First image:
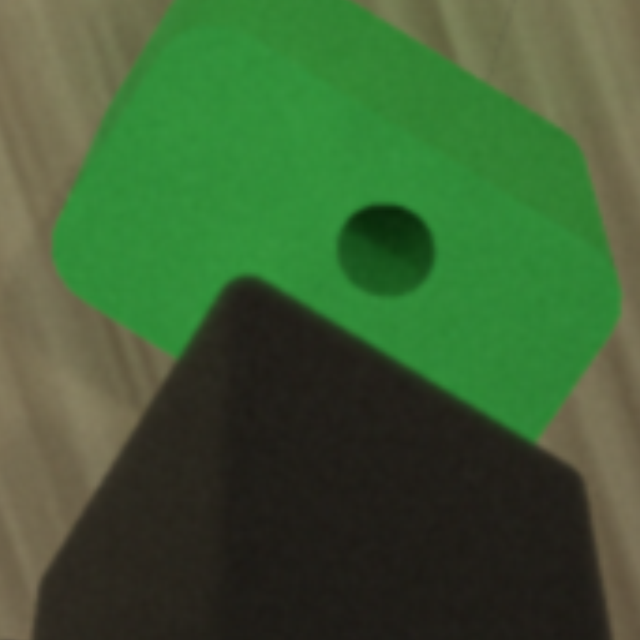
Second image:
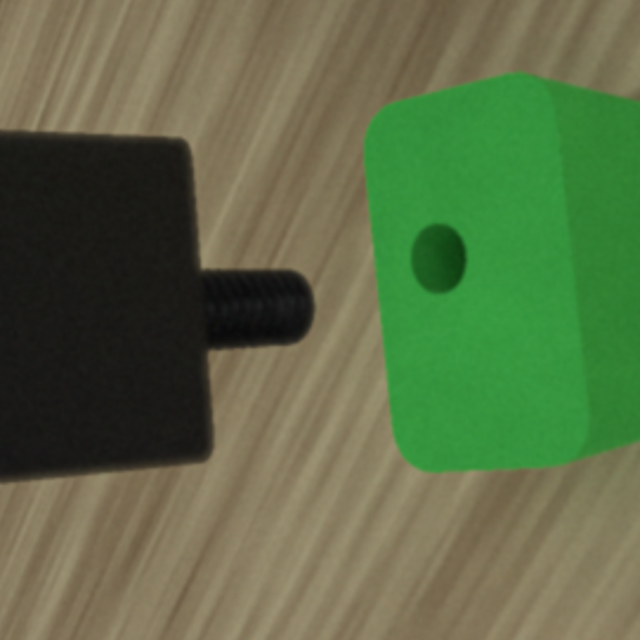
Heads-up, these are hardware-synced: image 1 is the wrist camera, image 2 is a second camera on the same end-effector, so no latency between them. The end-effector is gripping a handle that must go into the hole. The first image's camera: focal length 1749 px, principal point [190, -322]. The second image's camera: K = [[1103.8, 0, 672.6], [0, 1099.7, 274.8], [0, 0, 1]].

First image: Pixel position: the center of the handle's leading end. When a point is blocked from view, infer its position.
[306, 399]
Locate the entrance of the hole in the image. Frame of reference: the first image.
[385, 250]
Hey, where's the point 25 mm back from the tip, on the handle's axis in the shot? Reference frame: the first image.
[309, 594]
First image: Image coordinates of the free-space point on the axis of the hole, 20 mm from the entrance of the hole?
[384, 362]
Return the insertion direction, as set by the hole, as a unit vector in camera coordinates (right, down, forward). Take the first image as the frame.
[0.11, -0.12, 0.99]
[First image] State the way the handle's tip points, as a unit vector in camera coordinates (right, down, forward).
[0.06, -0.07, 1.00]
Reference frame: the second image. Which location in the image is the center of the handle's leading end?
[291, 307]
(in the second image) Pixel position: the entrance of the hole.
[438, 258]
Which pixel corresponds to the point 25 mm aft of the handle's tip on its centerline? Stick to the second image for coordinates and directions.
[42, 315]
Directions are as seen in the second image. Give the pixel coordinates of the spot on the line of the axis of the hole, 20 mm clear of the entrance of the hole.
[318, 259]
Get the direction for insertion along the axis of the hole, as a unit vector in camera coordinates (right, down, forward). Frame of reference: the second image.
[0.47, -0.02, 0.88]
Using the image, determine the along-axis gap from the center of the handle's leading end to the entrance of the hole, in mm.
27.0 mm
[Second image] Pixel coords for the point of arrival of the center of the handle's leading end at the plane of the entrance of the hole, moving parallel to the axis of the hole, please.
[459, 297]
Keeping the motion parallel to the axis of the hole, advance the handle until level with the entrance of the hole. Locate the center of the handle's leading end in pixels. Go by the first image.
[321, 243]
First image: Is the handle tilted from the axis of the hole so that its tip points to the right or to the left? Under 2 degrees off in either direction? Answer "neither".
Left
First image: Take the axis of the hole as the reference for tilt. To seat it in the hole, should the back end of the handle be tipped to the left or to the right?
left
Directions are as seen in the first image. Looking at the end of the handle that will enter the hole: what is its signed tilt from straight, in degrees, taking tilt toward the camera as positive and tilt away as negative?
-3°
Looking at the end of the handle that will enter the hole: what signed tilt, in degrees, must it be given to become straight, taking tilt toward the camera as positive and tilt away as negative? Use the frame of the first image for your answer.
3°
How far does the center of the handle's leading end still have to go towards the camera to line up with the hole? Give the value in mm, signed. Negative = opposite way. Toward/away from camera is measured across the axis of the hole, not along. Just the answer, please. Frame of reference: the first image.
-0.2
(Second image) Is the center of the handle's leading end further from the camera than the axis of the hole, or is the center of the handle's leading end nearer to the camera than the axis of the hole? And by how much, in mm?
Nearer, 3.1 mm
